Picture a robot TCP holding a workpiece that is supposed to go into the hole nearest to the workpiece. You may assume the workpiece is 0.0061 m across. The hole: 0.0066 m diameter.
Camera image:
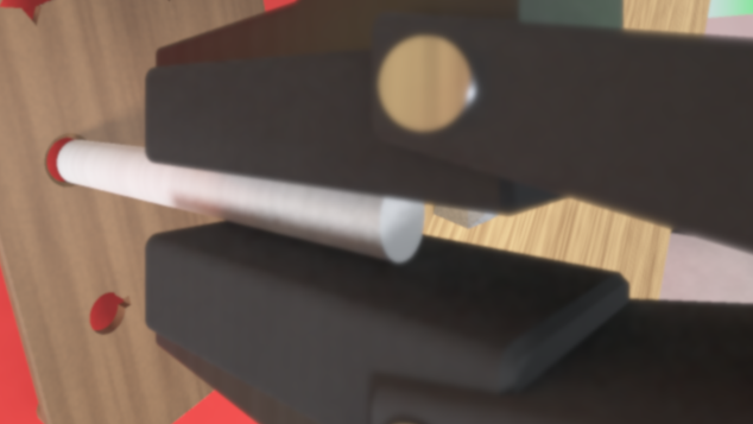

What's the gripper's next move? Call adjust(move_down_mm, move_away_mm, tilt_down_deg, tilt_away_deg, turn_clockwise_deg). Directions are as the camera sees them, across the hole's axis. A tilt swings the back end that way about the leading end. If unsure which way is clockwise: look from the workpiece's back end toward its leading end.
adjust(0.0, 0.0, 0, 0, 0)
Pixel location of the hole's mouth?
x=69, y=160
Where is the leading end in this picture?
x=77, y=161
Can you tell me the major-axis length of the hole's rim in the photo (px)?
46 px
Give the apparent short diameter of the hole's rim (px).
40 px
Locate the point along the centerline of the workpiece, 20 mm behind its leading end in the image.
x=160, y=176
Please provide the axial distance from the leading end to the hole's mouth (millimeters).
2 mm
